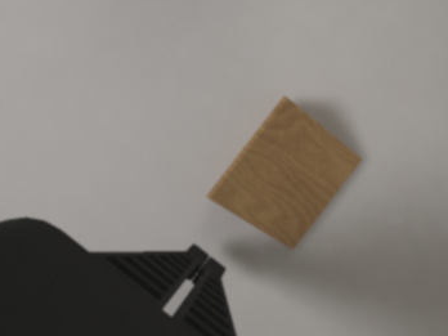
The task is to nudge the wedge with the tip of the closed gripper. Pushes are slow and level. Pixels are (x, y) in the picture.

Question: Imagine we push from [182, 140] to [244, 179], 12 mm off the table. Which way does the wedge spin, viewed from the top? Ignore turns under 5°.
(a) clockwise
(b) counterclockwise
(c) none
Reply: b
